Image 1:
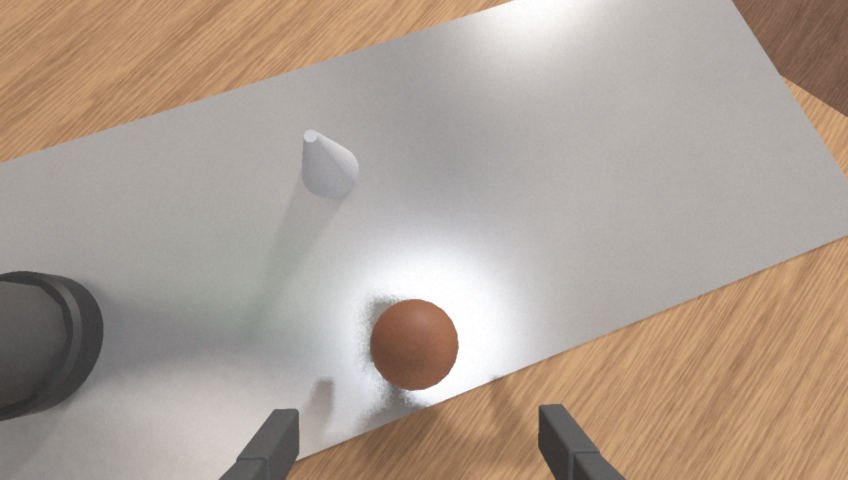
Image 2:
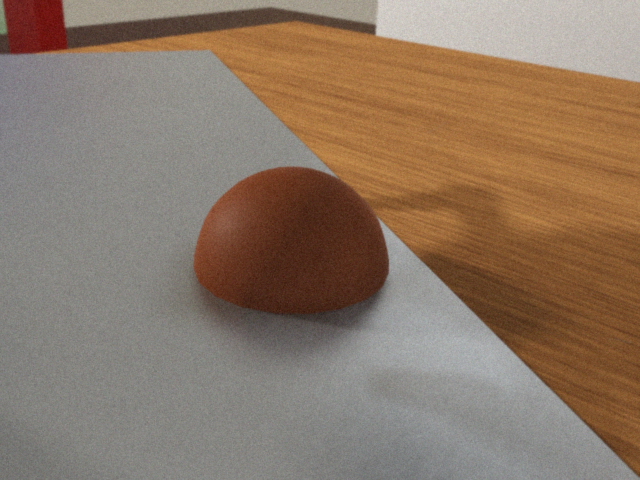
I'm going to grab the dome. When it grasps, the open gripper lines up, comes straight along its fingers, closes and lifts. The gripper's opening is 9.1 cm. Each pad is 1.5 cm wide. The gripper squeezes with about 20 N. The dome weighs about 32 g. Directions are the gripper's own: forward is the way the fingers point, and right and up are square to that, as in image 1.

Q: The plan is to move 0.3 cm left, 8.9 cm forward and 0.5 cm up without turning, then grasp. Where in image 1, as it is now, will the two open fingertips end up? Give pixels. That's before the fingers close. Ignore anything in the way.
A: (338, 345) and (488, 343)

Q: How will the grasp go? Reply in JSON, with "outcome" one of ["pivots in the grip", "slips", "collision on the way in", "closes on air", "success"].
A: {"outcome": "slips"}

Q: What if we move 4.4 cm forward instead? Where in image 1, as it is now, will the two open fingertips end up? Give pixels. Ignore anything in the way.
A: (326, 384) and (510, 381)

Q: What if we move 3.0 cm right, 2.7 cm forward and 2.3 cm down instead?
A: (384, 449) and (584, 446)
